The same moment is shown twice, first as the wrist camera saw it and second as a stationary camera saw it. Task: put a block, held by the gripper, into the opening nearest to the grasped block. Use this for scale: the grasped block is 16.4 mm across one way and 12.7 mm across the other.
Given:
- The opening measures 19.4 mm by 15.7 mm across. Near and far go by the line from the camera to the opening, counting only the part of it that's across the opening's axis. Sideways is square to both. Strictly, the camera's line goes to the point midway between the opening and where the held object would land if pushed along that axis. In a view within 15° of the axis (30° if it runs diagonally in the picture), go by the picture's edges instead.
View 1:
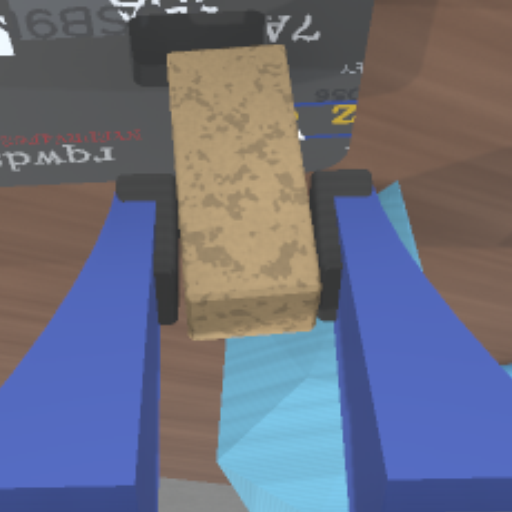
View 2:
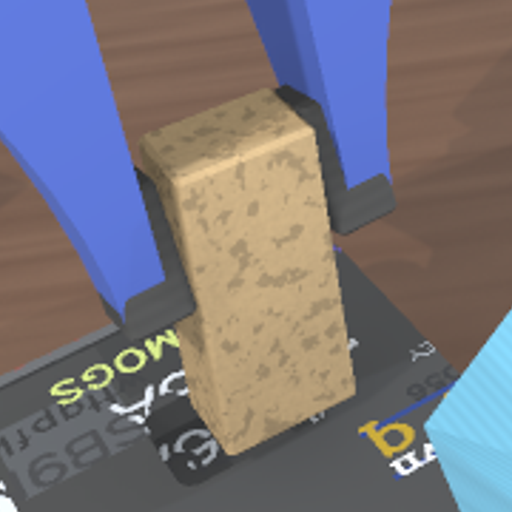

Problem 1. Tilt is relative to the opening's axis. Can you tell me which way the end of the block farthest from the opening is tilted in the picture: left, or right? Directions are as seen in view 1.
Right
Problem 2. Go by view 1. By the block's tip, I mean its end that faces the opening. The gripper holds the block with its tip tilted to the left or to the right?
The tip is tilted to the left.
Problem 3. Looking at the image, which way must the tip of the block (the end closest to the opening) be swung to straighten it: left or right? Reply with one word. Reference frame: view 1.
right
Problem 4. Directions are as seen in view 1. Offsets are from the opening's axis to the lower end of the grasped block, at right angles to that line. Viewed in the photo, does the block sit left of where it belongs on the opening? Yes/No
No
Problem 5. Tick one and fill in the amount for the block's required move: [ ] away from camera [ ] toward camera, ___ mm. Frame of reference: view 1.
Toward camera, 3 mm
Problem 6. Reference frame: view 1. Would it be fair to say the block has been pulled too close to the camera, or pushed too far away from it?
pushed
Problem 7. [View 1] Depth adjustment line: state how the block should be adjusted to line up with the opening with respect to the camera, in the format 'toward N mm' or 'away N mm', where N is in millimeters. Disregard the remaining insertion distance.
toward 3 mm
